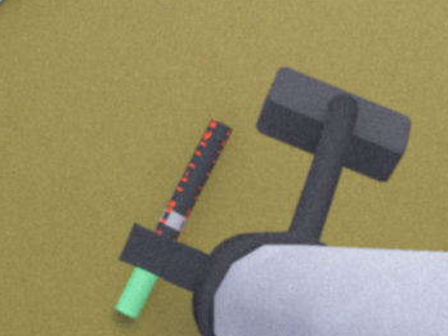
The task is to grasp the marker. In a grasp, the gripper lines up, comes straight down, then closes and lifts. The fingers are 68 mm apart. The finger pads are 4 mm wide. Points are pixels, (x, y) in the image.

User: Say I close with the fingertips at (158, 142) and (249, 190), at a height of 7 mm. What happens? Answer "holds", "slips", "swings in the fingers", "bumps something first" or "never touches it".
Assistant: holds
